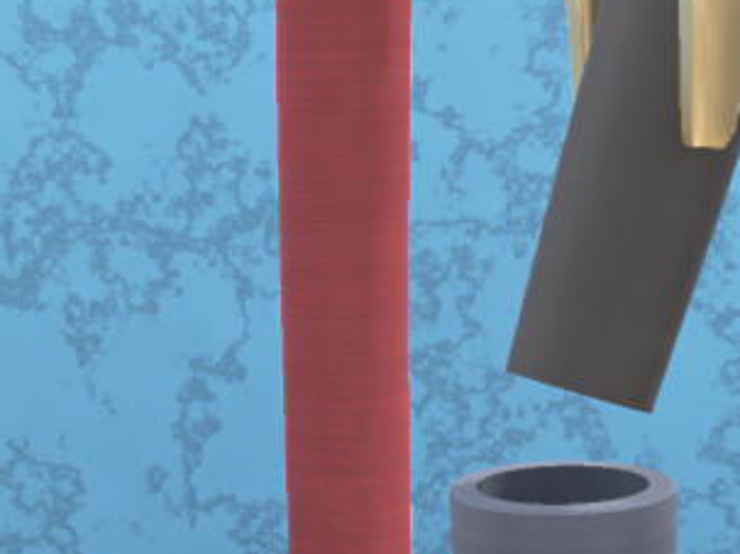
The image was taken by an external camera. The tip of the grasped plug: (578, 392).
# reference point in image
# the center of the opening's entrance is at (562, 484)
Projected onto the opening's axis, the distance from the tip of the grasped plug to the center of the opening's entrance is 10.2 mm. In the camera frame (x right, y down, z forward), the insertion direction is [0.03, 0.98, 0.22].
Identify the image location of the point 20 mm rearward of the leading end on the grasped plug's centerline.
(630, 218)

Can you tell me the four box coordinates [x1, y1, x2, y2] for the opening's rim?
[475, 465, 649, 504]

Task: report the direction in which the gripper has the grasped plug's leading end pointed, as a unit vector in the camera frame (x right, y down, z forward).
[-0.28, 0.96, 0.07]

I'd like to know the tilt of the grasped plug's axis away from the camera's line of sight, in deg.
88.8

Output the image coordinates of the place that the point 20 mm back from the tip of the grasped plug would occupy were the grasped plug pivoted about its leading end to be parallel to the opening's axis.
(575, 212)

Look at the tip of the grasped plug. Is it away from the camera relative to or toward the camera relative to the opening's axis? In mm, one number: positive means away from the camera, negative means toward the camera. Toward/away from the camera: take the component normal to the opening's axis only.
+1.0

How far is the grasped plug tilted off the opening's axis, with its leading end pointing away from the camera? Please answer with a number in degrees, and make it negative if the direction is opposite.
-9.1

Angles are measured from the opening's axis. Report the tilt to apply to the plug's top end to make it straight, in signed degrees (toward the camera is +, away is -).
+9.1°

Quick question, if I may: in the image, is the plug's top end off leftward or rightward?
It is off 17.7° rightward.

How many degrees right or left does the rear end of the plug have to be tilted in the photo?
17.7° left.
